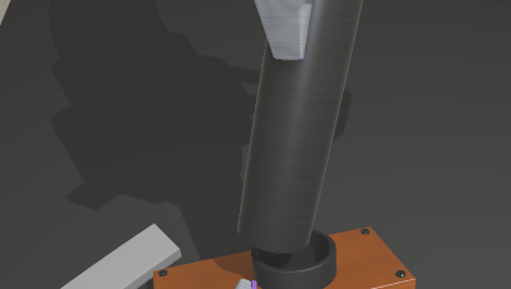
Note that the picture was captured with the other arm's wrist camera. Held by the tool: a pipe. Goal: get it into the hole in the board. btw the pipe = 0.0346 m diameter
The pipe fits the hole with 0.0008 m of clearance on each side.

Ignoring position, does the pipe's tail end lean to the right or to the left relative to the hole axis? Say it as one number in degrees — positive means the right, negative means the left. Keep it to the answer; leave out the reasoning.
15
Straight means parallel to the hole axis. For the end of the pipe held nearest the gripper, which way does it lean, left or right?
right
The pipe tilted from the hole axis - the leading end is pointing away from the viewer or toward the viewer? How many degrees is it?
away, 1°
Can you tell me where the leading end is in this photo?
(273, 233)
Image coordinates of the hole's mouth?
(293, 248)
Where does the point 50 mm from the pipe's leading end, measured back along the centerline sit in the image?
(292, 133)
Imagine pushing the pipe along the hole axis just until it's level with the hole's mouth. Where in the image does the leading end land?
(275, 248)
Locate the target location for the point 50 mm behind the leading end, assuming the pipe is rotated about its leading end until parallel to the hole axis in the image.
(261, 132)
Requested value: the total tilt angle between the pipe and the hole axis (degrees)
15°
